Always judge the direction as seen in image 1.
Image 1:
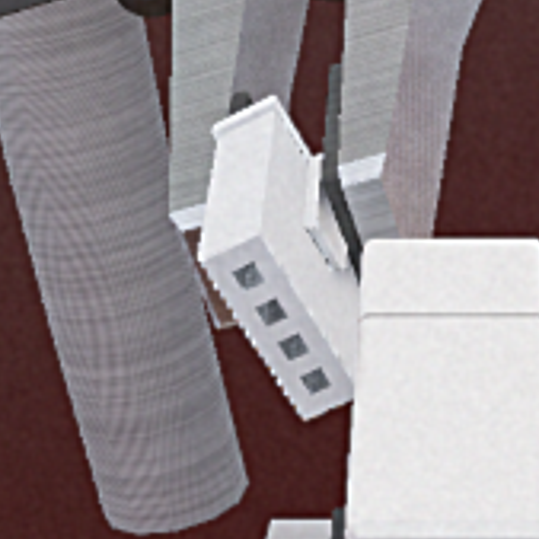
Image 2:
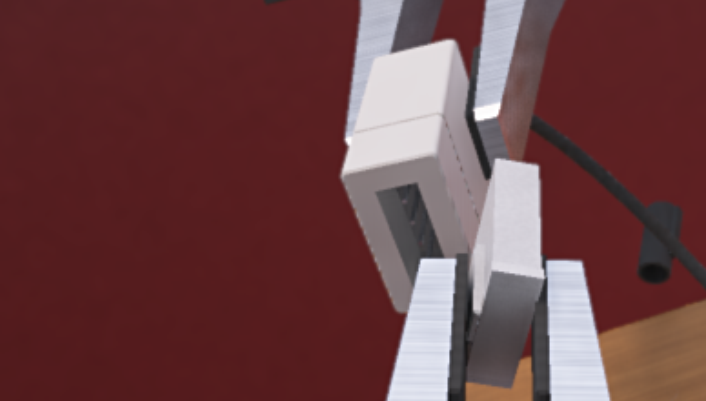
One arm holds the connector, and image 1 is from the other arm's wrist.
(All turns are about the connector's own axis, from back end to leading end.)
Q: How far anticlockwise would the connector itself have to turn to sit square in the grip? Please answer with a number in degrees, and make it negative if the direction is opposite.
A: -11
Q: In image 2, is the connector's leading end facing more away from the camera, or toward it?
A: away
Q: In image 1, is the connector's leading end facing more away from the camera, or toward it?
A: toward
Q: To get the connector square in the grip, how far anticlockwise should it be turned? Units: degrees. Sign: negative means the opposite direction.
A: -11
